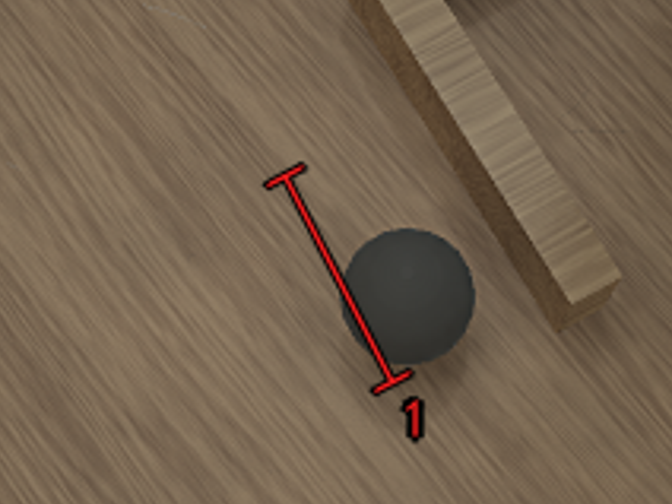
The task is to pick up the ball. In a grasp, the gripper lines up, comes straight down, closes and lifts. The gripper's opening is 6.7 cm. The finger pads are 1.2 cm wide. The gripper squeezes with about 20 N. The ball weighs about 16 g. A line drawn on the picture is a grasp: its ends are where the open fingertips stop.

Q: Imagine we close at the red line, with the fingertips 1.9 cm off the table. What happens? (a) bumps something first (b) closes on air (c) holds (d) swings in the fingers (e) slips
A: e
